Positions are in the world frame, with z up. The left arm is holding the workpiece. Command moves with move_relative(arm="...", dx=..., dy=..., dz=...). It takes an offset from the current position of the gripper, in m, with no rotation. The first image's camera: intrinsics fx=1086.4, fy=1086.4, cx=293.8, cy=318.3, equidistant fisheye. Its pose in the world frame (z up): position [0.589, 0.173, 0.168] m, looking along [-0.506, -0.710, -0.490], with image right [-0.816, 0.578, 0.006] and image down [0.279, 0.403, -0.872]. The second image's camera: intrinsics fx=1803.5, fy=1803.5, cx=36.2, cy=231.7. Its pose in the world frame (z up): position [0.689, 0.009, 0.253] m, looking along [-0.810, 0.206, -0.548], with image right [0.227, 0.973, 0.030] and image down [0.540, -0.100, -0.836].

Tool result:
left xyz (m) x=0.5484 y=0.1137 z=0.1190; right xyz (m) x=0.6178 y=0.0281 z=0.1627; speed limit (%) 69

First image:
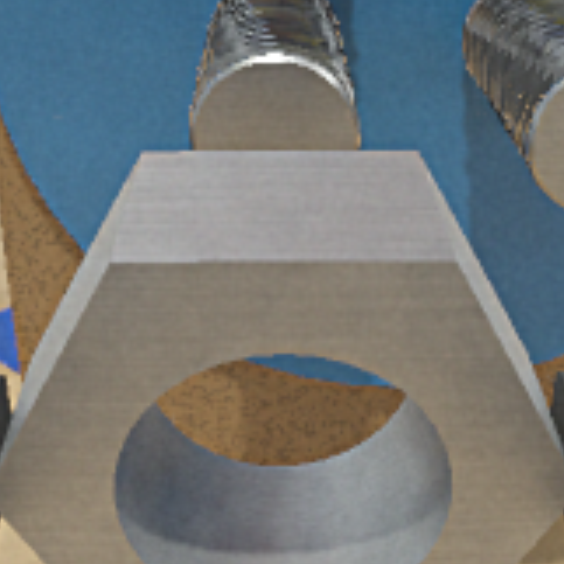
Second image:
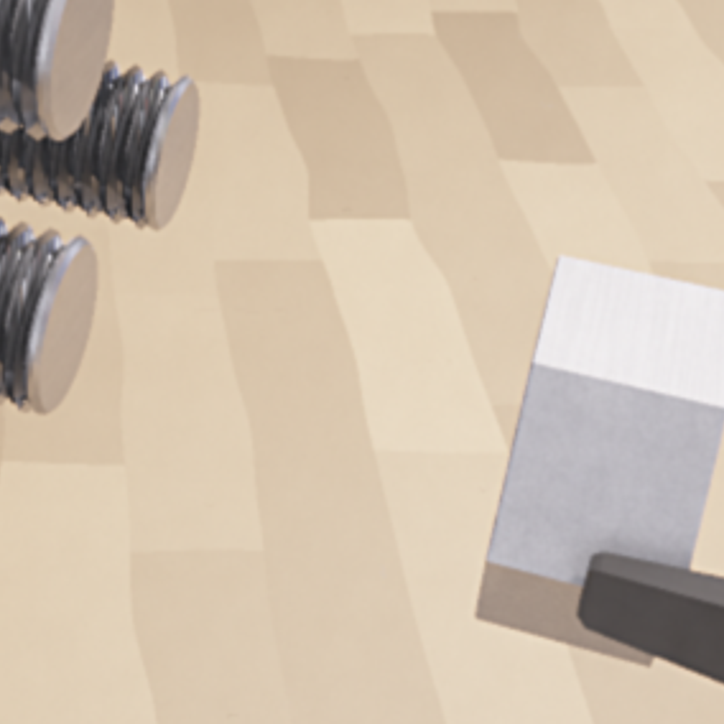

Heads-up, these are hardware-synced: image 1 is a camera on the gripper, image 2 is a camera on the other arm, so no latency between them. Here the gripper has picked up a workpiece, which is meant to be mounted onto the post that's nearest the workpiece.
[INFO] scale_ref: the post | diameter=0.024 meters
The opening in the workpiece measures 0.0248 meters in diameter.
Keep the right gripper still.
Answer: move_relative(arm="right", dx=0.0000, dy=0.0000, dz=0.0000)
